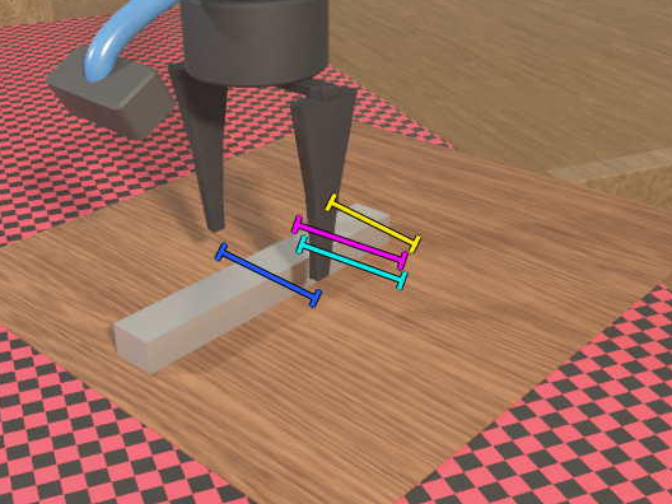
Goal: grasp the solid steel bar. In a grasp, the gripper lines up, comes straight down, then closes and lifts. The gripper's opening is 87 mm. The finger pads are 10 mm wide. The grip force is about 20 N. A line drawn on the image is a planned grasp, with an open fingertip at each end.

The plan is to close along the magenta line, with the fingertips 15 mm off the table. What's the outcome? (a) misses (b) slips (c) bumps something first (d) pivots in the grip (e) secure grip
d
